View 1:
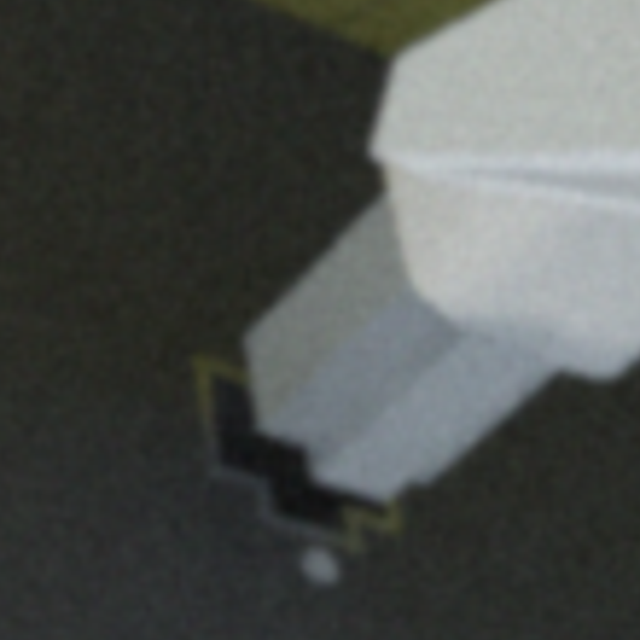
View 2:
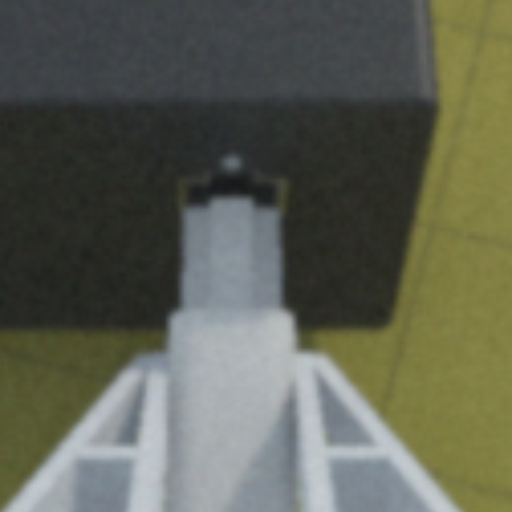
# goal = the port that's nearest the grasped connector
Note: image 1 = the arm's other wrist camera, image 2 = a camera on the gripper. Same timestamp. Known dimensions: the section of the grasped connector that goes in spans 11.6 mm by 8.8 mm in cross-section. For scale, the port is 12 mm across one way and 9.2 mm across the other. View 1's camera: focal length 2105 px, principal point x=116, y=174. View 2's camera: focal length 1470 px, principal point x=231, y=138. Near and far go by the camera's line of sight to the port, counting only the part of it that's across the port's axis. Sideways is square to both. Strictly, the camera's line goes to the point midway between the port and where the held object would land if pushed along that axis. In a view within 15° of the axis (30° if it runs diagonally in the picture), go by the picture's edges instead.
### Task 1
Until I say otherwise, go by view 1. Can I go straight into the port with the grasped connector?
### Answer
Yes. It's lined up and straight, so guide it straight in.

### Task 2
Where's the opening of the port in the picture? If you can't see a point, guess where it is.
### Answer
x=297, y=445

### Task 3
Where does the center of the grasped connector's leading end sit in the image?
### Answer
x=333, y=412

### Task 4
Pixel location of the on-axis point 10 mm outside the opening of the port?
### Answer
x=400, y=348

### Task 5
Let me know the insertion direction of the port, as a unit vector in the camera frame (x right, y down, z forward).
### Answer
[-0.52, 0.62, 0.59]

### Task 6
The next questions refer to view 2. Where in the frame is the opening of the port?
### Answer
x=232, y=195

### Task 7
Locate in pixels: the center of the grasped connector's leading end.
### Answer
x=231, y=219

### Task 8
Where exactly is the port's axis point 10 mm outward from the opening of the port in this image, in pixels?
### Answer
x=232, y=265

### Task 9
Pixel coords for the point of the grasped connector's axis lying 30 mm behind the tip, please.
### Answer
x=231, y=448

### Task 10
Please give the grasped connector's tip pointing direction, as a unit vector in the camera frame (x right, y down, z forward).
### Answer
[0.00, -0.85, 0.53]

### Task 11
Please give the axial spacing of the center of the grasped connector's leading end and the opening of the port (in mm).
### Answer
4 mm

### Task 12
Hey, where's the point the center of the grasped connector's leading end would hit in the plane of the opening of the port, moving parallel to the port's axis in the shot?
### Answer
x=231, y=195

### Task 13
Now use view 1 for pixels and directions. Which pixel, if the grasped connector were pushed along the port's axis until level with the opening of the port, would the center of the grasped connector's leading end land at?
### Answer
x=298, y=446
